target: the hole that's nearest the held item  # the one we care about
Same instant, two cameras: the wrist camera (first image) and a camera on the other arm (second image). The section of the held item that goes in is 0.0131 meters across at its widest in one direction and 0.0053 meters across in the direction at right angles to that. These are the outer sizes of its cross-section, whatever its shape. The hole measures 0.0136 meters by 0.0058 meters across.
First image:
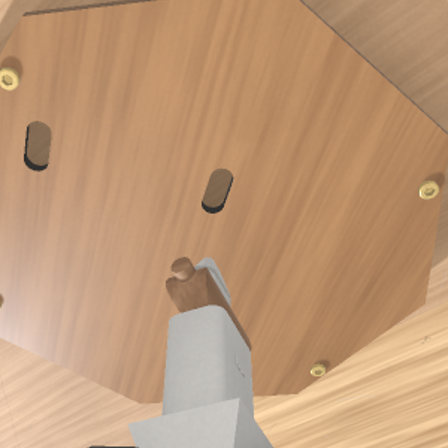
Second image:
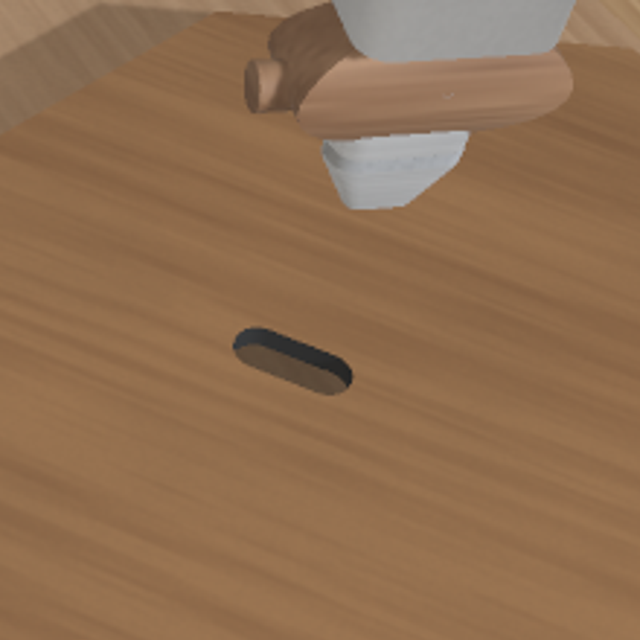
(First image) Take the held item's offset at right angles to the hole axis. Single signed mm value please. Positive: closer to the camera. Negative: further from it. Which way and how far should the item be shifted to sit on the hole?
4.0
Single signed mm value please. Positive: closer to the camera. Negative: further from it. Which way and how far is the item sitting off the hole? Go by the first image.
-4.0
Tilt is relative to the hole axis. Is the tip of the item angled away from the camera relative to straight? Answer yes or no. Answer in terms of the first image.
no
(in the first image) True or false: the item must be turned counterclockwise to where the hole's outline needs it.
False
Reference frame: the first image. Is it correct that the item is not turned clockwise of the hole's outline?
Yes
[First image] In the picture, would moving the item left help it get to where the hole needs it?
No
